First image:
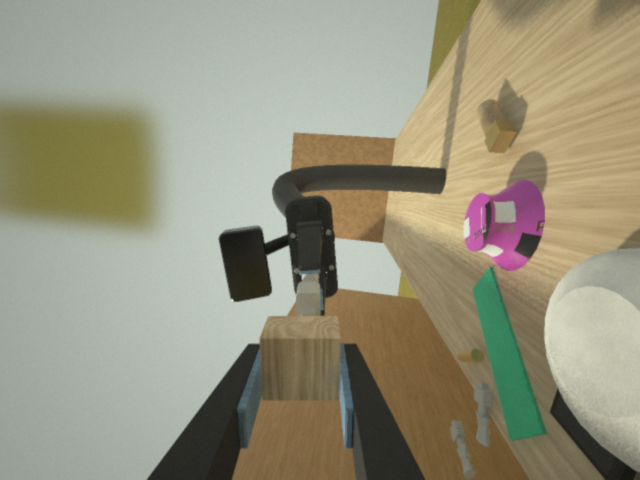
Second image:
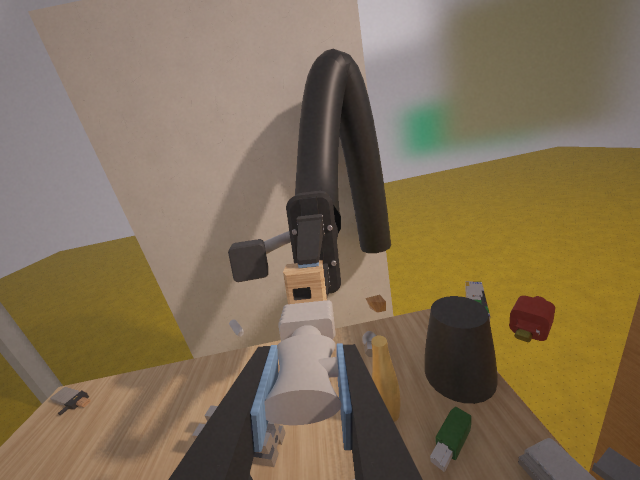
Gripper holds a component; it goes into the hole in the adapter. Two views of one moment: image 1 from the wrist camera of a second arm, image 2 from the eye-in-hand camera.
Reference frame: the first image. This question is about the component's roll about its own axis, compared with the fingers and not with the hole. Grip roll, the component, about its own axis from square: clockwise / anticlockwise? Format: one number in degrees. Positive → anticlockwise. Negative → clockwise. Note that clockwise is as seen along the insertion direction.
5
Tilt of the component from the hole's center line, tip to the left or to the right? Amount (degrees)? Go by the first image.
Right, 1 deg
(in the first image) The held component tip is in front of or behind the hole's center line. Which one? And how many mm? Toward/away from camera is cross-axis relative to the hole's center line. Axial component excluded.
Behind, 4.7 mm
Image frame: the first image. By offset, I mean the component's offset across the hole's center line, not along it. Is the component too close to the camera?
No.
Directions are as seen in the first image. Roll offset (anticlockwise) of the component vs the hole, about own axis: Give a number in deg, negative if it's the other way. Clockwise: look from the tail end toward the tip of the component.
0
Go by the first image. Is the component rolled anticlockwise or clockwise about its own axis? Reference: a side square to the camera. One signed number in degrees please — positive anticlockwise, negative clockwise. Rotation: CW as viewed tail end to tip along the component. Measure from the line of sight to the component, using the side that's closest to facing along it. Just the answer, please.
-3
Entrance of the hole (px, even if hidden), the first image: (306, 336)
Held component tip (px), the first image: (308, 323)
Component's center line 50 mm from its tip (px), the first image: (310, 282)
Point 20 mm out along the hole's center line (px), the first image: (308, 311)
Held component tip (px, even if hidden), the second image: (309, 307)
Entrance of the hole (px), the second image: (302, 293)
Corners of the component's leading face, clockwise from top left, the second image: (299, 303), (317, 301), (318, 312), (300, 314)
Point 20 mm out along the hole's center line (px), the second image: (299, 310)
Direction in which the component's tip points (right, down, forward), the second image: [0.00, -0.20, 0.98]
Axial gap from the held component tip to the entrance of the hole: 18.2 mm
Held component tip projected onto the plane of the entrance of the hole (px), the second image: (310, 292)
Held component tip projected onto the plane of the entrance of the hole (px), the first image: (306, 347)
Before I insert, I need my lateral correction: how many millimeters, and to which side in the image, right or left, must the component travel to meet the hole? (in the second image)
4.6 mm, left
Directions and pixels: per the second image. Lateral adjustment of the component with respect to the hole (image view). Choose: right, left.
Left
